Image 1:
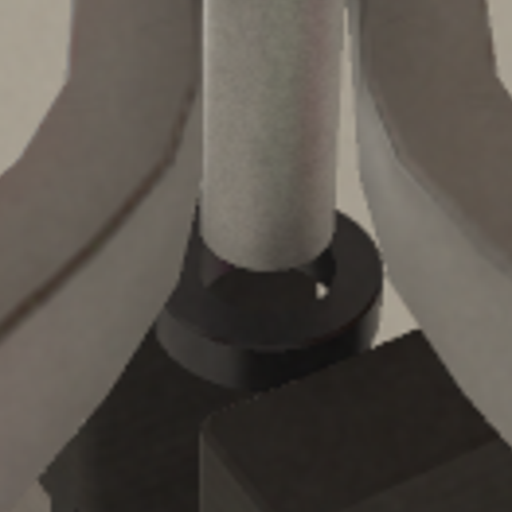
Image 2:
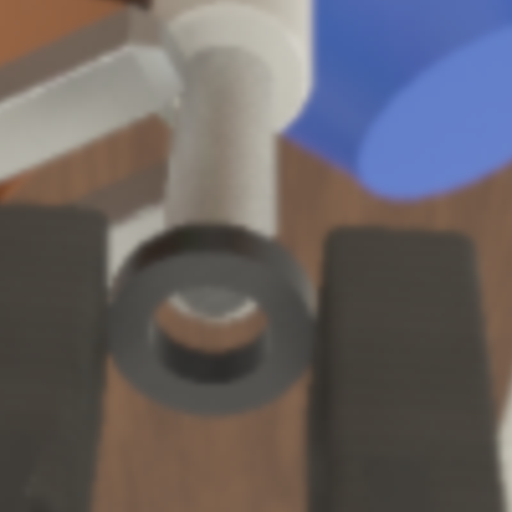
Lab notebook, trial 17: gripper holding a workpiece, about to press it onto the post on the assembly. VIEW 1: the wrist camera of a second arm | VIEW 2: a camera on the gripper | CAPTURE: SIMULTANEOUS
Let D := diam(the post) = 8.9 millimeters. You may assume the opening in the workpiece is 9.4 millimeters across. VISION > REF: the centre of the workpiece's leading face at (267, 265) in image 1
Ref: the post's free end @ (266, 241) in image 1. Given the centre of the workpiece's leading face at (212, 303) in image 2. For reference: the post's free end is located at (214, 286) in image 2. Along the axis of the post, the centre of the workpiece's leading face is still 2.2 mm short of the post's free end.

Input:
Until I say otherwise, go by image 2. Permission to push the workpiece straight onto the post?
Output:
Yes. It's lined up and straight, so push it straight on.
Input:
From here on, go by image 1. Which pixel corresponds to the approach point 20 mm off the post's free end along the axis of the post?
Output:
(260, 441)
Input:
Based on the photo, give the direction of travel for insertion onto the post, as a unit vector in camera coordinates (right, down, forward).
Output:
[-0.04, -0.80, -0.60]
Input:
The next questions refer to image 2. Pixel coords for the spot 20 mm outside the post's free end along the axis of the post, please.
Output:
(204, 460)
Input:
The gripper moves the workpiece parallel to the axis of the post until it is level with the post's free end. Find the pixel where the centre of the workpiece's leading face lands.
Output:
(213, 286)
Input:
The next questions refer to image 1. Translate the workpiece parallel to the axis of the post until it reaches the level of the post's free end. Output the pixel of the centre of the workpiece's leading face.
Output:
(268, 241)
